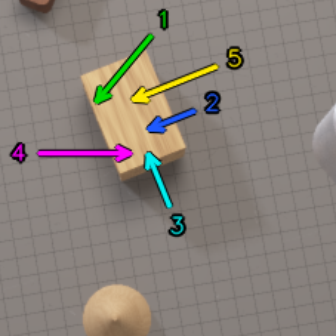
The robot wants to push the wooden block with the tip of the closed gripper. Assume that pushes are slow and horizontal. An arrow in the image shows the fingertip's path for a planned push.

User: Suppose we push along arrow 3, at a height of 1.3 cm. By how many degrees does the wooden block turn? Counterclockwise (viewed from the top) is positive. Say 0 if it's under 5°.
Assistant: 0
